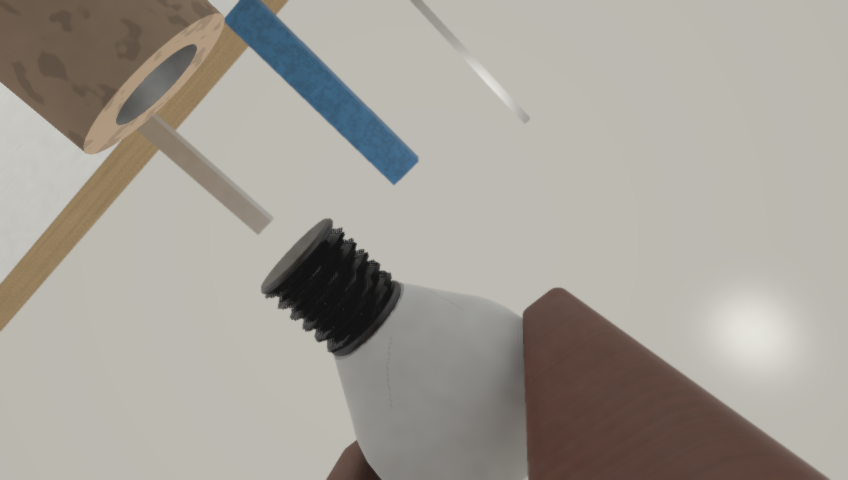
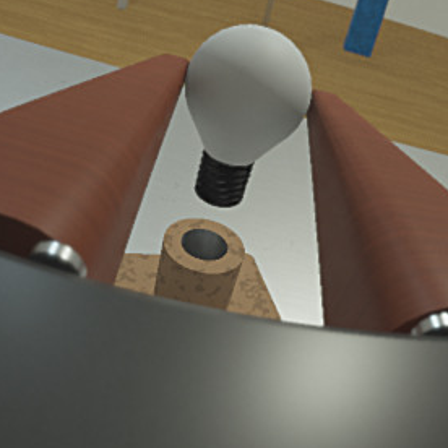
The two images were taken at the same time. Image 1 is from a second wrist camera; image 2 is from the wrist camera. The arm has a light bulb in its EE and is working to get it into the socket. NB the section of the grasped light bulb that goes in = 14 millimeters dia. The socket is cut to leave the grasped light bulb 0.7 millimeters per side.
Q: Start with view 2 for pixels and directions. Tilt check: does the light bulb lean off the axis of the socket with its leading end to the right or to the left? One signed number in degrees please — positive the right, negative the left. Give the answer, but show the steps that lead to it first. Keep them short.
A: Leading end at x=218, y=193
30 mm back along its center line: x=245, y=95
If it were straight, that would be at x=243, y=95
The difference has a component of 2.3 px to the right
At about 4.08 px/mm, that's 2.3 / 4.08 = 0.6 mm
Its back end leans asin(0.6 / 30) = 1° that way, so its leading end points to the left
Answer: -1

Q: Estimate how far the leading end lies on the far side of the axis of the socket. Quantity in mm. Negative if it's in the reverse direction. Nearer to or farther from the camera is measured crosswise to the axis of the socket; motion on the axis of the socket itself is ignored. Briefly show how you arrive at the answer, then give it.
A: View 2: leading end at x=218, y=193, socket at x=204, y=244
View 1: leading end at x=294, y=252, socket at x=157, y=85
Let g be the gap along the axis, d the offset away from view 2's camera, and s the offset to the right in view 2
s ≈ 0.3 mm
In view 2 it looks 14.4 mm out along the axis: 0.76 g + 0.65 d = 14.4
In view 1 it looks 25.9 mm out along the axis: 0.98 g + 0.19 d + 0.08 s = 25.9
Solving: g = 28.6 mm, d = -11.3 mm
Answer: -11.3
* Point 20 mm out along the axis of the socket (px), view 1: x=267, y=183
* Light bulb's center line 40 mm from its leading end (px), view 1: x=491, y=430
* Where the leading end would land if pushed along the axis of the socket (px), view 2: x=199, y=267
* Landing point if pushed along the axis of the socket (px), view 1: x=117, y=98
